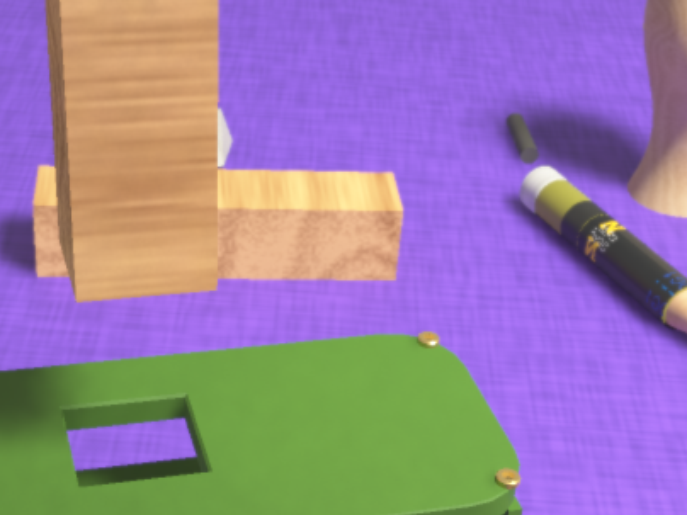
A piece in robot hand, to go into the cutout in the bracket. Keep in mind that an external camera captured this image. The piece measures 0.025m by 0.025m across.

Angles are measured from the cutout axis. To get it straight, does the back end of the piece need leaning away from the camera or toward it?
Toward the camera
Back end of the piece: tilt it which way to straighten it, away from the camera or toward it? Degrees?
Toward the camera, 5°
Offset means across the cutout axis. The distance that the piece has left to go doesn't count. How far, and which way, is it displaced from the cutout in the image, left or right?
0.9 mm right
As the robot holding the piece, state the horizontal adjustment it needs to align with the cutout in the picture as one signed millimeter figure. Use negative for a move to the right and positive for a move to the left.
+0.9 mm
